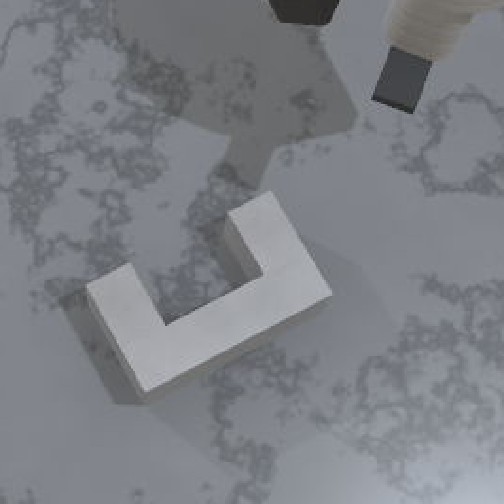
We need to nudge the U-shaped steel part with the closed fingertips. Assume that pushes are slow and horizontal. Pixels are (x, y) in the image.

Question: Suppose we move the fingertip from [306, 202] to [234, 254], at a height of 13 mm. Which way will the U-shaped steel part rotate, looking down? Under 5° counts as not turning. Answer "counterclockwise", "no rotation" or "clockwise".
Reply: counterclockwise

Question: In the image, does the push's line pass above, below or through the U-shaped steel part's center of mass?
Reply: Above it

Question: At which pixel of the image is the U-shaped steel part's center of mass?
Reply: [212, 309]

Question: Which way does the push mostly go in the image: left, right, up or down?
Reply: left
